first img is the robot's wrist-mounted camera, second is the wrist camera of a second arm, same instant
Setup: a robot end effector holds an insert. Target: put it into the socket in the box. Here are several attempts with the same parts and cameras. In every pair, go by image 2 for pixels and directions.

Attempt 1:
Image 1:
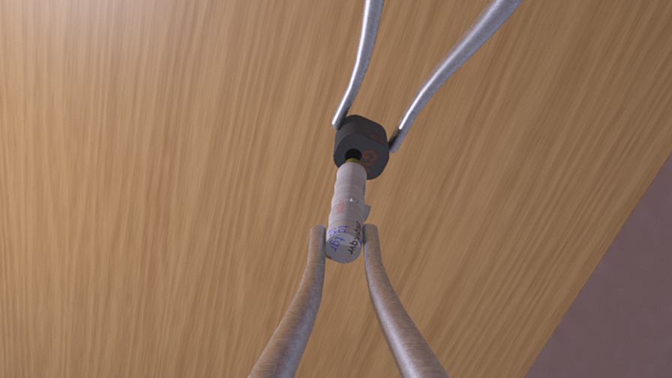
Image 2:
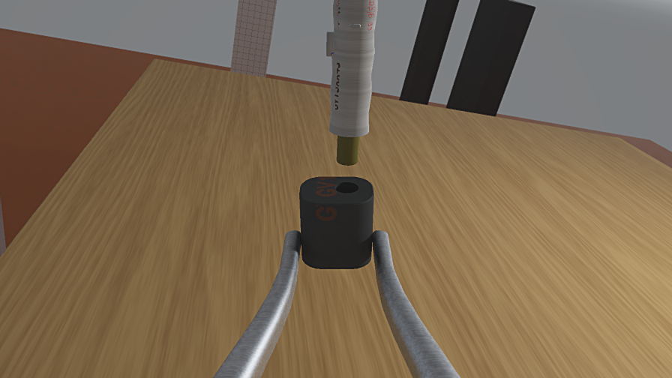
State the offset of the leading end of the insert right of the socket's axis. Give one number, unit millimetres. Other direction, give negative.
0
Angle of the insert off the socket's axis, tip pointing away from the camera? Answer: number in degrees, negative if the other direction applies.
-1
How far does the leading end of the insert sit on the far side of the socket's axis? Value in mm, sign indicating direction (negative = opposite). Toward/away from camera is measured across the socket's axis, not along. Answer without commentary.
0

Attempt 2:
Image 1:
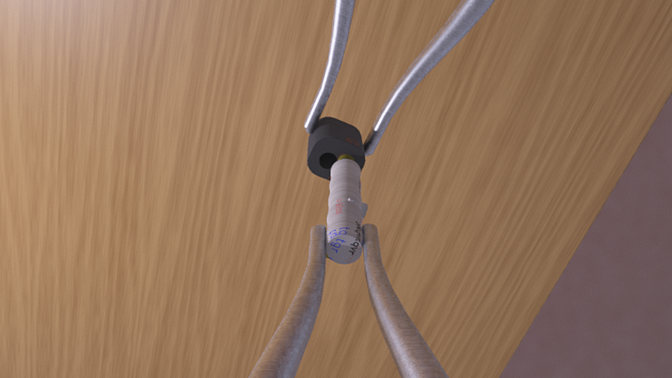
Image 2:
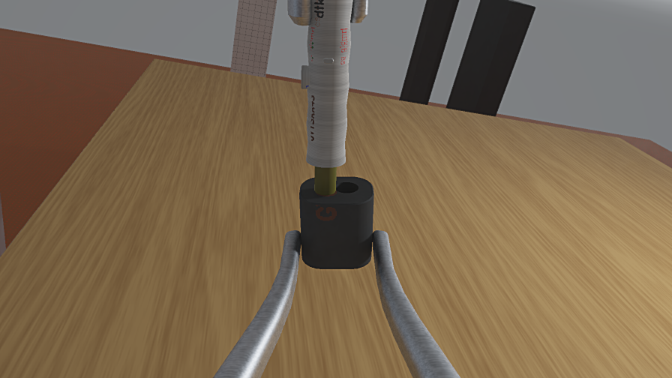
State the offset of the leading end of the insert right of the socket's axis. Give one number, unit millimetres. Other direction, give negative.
-6
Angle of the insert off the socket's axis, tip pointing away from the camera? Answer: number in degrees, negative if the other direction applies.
-3
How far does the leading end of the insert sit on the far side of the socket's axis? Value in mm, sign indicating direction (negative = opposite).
-3

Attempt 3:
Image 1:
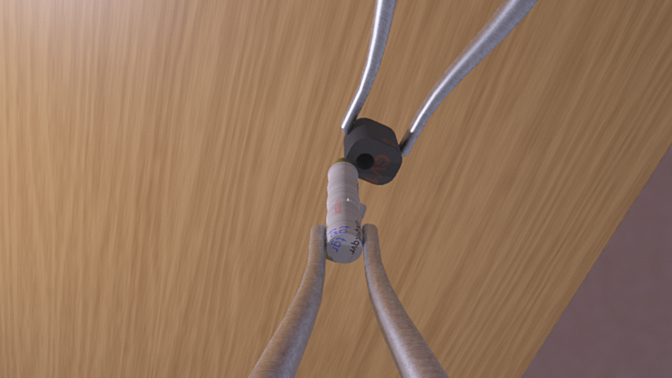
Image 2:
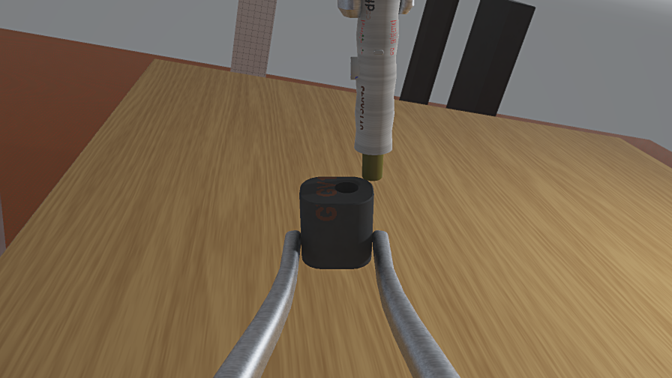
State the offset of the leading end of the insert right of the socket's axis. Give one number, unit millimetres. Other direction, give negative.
7
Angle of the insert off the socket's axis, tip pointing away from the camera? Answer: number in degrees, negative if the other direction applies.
0
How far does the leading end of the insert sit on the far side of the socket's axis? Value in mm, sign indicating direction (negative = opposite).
4

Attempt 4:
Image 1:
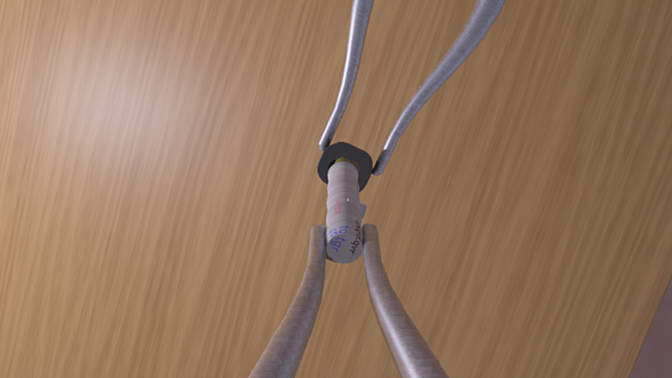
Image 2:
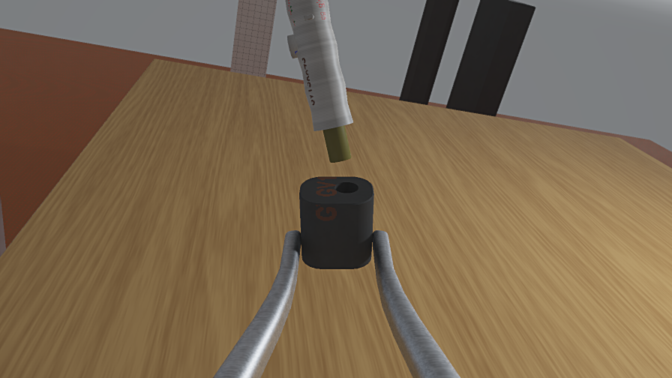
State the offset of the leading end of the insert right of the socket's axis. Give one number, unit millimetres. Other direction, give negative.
-2
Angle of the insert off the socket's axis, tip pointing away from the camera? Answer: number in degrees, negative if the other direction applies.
-17
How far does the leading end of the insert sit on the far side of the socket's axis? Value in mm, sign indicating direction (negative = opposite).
-3
